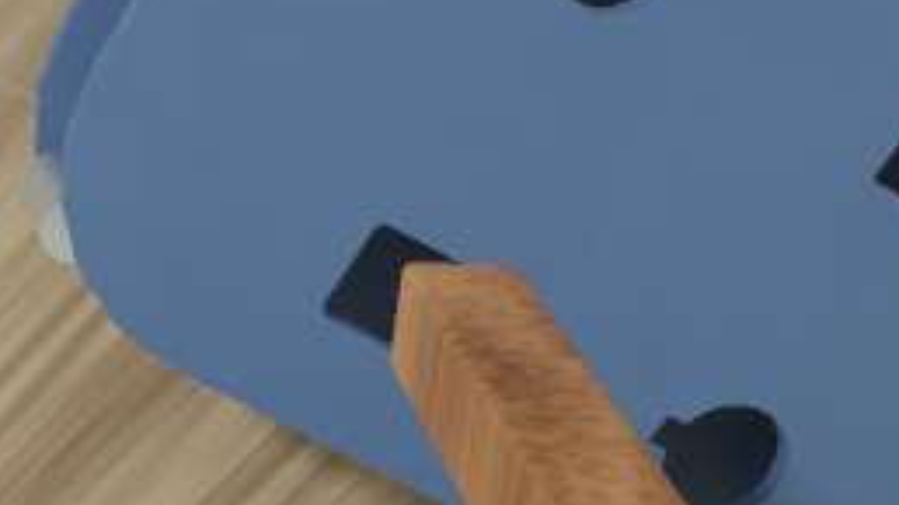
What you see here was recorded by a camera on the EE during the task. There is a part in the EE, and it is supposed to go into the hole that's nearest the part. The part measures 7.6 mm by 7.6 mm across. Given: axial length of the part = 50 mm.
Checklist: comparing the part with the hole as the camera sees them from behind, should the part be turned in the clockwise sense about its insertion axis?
Yes
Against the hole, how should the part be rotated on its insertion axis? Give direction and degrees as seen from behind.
Clockwise 28°
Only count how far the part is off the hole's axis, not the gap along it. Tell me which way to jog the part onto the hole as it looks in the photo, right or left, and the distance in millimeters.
Right, 2.8 millimeters
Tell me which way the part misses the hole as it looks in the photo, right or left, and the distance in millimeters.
Left, 2.8 millimeters
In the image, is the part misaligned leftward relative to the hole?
Yes
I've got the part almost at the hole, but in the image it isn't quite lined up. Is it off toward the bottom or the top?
top
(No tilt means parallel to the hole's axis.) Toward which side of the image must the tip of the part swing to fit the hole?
Left
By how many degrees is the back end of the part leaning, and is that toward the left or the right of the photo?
4°, toward the left.
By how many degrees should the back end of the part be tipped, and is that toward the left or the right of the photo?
4°, toward the right.
